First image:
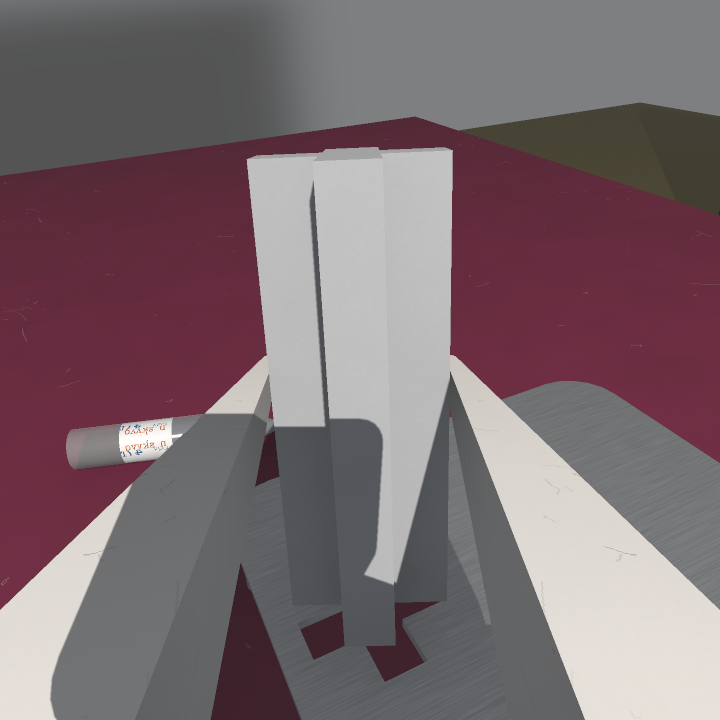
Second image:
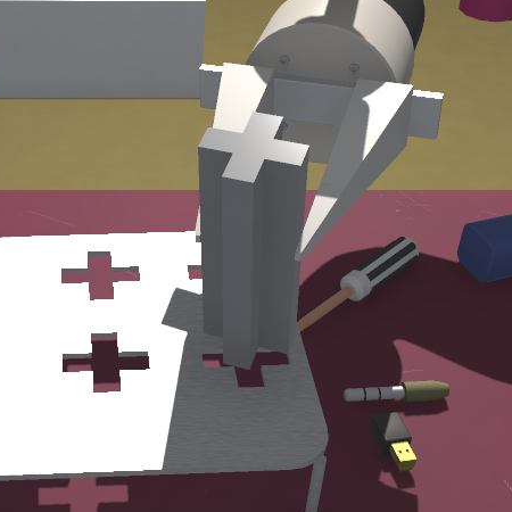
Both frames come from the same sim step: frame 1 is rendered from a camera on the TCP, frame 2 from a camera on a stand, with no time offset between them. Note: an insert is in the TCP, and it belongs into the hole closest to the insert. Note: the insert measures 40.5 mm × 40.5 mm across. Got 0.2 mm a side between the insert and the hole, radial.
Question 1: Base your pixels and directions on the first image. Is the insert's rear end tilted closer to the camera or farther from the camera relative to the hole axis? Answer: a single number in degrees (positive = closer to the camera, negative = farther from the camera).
-10
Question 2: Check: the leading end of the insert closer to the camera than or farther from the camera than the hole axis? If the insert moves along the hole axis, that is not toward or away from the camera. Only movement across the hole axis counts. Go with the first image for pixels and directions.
closer
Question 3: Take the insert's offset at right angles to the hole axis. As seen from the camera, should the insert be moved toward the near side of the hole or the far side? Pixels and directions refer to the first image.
far
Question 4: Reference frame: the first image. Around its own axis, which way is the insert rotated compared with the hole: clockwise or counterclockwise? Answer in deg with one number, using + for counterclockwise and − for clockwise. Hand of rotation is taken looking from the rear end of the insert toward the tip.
-25
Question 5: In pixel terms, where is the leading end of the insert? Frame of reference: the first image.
(369, 586)
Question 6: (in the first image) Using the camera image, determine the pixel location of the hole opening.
(372, 611)
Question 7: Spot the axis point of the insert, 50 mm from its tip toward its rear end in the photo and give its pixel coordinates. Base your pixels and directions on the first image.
(362, 422)
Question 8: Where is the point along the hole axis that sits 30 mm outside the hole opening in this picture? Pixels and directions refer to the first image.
(366, 536)
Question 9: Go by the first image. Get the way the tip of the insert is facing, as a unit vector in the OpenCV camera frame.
[0.04, 0.93, 0.37]
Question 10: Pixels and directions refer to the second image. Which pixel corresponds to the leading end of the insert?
(249, 333)
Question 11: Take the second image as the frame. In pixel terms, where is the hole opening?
(245, 356)
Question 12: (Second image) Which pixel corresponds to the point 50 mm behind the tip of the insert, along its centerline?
(250, 258)
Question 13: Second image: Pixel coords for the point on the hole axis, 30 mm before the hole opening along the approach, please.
(250, 307)
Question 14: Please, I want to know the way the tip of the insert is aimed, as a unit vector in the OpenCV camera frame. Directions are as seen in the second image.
[0.08, 0.68, 0.73]
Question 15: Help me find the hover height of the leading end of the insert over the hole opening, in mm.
12.8 mm
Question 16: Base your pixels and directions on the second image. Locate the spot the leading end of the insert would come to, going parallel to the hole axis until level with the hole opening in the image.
(247, 354)
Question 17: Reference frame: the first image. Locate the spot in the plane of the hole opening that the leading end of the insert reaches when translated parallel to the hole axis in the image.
(371, 616)
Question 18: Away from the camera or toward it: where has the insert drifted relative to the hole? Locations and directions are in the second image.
Away from it
